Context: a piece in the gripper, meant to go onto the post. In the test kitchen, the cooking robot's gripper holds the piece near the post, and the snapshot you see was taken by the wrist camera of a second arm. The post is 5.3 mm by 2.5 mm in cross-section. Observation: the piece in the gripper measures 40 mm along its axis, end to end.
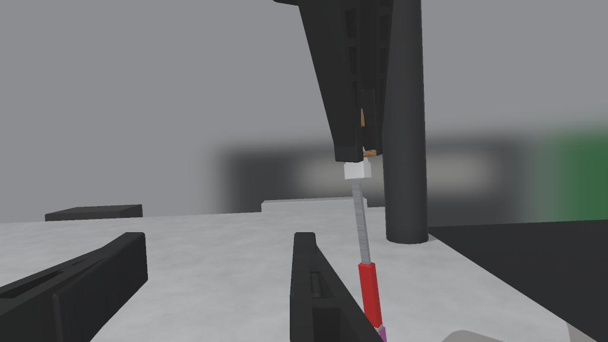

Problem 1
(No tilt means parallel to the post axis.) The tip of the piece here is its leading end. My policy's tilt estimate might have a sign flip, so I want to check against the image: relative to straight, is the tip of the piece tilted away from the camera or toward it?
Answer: The tip is tilted toward the camera.
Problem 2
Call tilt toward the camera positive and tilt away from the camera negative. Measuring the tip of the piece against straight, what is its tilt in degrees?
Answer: +15°
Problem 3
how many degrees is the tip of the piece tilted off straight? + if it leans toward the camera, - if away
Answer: +15°
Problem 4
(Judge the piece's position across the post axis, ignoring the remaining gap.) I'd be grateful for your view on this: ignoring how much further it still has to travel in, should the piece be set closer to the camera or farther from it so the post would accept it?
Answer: farther
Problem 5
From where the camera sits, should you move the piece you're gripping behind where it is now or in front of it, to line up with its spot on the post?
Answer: Behind
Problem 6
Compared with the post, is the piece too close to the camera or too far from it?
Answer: Too close
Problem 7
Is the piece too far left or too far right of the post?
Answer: right
